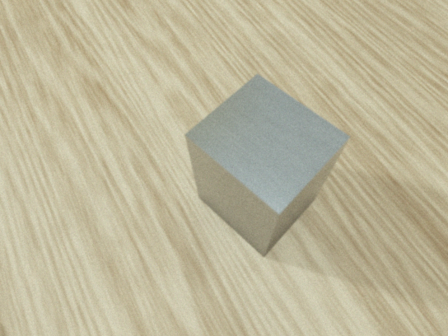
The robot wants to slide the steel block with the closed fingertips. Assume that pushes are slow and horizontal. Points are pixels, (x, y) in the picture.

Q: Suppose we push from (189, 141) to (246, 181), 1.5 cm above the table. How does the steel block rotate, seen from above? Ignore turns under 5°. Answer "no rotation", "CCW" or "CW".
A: no rotation
